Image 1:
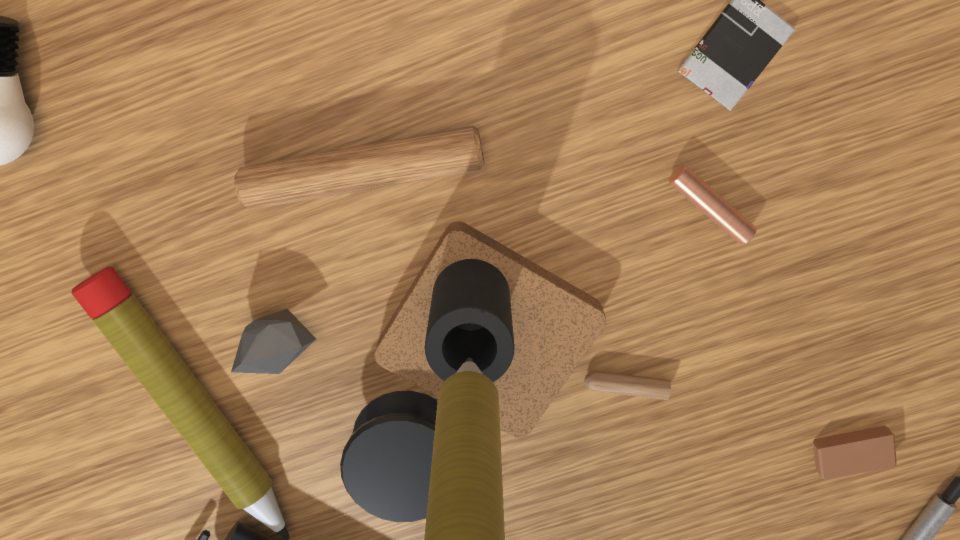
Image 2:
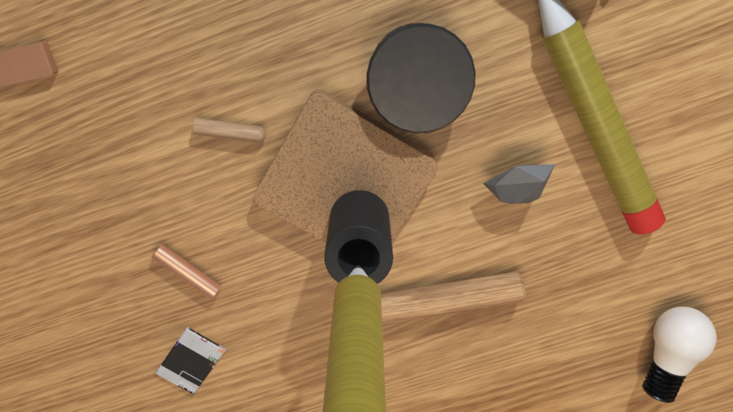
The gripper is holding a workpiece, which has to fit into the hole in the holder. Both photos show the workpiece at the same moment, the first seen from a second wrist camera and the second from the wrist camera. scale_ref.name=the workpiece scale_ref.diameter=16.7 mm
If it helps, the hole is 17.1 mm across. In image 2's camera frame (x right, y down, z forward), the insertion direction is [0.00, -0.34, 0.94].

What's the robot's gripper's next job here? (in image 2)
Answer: It's lined up and straight, so slide it straight in.

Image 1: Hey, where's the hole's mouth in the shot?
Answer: (469, 348)

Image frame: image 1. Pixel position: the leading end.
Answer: (469, 360)

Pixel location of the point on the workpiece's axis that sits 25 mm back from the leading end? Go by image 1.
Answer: (468, 399)

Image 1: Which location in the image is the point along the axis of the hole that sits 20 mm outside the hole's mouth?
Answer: (468, 377)

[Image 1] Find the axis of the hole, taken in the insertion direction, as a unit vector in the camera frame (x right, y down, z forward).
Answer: [0.00, -0.33, 0.94]

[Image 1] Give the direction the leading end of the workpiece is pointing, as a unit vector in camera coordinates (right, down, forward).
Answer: [0.00, -0.33, 0.94]

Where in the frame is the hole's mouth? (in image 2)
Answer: (358, 258)

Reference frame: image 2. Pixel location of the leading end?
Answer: (358, 267)

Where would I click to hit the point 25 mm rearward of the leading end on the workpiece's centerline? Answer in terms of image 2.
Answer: (357, 296)

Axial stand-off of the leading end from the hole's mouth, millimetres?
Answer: 8 mm

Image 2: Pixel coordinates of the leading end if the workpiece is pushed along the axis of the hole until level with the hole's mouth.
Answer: (358, 258)

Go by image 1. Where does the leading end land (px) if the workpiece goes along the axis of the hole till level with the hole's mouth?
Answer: (469, 348)
